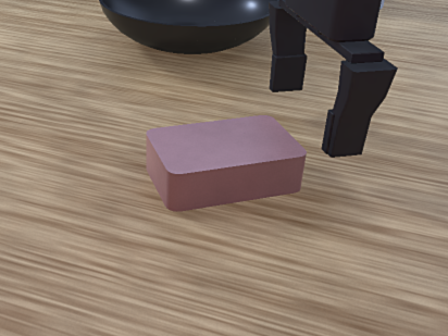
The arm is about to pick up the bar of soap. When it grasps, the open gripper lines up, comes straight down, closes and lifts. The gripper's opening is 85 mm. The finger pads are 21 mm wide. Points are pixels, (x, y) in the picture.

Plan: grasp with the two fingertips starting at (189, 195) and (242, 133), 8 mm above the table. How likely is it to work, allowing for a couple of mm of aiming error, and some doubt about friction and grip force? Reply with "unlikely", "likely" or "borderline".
unlikely
